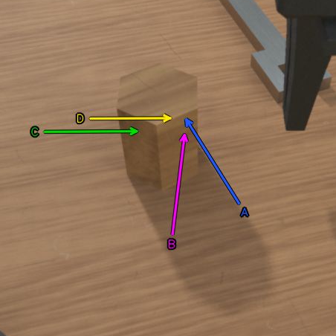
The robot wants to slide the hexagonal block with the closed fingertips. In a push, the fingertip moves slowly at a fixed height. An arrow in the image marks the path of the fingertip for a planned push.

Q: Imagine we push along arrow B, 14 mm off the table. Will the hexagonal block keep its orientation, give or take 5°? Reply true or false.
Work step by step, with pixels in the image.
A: The push goes from (172, 234) to (184, 134).
In the image, it goes mostly up.
The center of mass is at (160, 127). Projected to the push's height, it's at (161, 138).
The push's line passes right of the center of mass.
Pushing up, right of the center of mass, turns it counterclockwise.
Answer: false
